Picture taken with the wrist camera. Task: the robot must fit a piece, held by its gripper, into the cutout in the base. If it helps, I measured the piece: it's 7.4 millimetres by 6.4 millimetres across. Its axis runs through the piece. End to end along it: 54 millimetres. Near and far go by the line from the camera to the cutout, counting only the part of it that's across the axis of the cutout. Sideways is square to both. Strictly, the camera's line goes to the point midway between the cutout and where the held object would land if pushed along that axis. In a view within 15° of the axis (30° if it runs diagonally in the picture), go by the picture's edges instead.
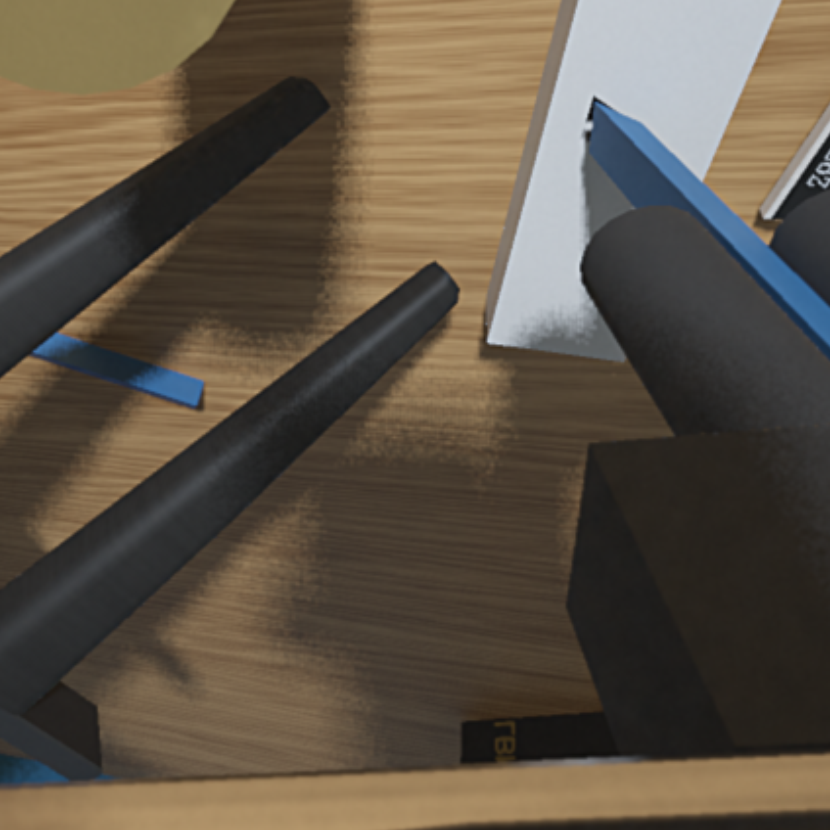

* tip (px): x=607, y=124
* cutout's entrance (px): x=603, y=122
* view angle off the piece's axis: 32°
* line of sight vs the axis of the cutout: 32°
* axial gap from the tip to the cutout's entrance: 0.22 cm
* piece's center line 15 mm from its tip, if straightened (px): x=621, y=188
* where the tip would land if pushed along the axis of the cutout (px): x=605, y=116
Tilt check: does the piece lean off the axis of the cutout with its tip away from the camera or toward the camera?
away
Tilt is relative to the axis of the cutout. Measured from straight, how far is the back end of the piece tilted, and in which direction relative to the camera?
3°, toward the camera
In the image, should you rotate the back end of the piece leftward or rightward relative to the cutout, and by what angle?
Leftward, 14°
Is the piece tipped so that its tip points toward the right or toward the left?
Its tip points toward the left.
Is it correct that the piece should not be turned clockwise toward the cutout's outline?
No
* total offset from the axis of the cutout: 0.09 cm
